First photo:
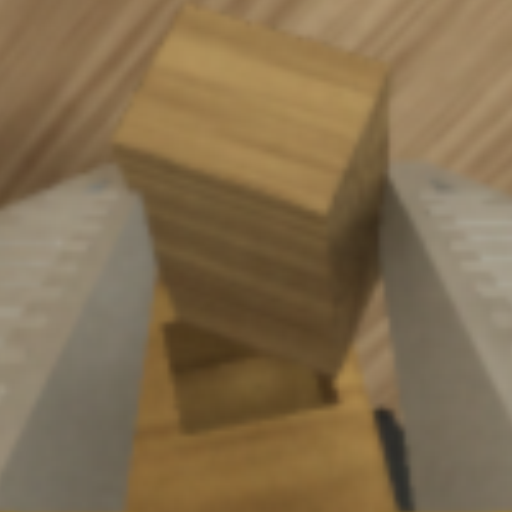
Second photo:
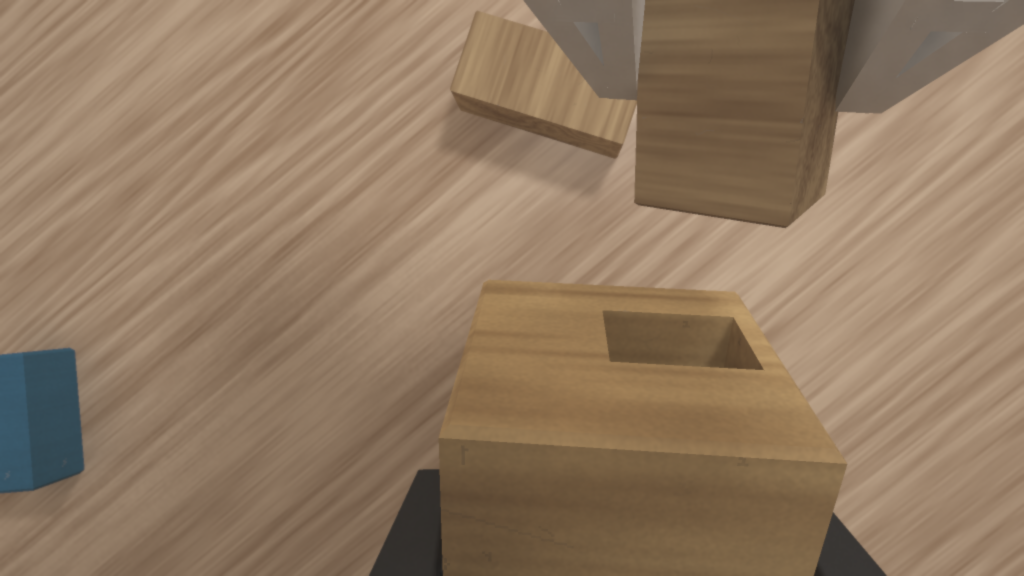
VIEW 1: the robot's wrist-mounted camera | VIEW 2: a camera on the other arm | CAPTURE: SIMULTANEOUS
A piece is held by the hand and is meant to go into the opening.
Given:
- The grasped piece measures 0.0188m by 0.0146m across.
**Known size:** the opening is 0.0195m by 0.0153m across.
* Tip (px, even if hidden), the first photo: (282, 291)
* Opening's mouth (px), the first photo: (249, 363)
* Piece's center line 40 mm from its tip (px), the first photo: (251, 103)
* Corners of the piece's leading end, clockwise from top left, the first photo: (232, 213), (381, 265), (335, 375), (182, 318)
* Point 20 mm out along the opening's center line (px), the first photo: (246, 299)
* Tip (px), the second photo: (728, 201)
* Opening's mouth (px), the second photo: (676, 337)
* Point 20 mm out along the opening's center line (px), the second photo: (696, 197)
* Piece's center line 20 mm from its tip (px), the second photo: (744, 30)
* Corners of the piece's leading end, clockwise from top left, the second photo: (638, 205), (685, 181), (820, 197), (785, 228)
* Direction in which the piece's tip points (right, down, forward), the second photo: [0.05, 0.91, 0.41]
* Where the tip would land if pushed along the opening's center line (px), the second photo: (705, 338)
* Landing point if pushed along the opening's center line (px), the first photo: (281, 355)
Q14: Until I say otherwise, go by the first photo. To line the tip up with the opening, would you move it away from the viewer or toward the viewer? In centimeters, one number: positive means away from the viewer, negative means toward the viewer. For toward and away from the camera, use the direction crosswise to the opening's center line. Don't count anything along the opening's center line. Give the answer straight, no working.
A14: -0.10
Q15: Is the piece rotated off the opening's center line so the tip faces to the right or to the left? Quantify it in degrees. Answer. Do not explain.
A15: Right, 4 degrees
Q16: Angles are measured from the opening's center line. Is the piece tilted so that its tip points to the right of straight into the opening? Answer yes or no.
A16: yes
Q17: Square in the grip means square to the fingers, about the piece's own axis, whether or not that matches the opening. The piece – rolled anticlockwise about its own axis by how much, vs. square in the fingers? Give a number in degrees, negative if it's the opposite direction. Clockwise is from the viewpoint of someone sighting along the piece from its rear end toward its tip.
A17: -23
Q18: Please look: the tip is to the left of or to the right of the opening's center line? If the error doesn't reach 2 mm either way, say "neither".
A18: Right
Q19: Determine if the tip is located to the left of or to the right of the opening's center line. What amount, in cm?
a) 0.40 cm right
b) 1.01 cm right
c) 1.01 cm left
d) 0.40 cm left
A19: a
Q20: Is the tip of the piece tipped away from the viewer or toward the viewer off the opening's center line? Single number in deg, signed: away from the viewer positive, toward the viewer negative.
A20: 1
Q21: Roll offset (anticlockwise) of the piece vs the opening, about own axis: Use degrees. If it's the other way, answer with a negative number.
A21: -35
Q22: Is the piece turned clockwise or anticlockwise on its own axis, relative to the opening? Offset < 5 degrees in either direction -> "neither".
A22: Clockwise
